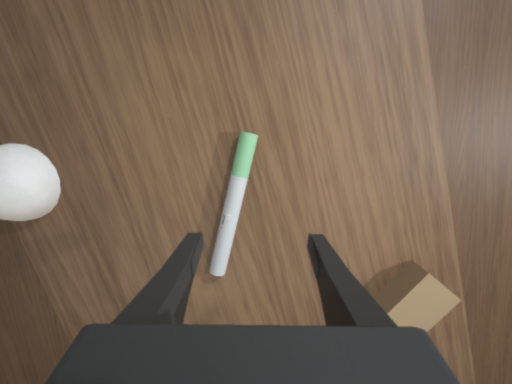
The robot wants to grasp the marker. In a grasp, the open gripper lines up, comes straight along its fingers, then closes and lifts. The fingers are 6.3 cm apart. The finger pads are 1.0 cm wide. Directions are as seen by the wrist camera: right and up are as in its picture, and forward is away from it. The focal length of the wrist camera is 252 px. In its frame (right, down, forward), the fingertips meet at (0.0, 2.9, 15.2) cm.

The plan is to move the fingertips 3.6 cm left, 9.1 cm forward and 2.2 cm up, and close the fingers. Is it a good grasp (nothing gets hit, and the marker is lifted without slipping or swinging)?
Yes.
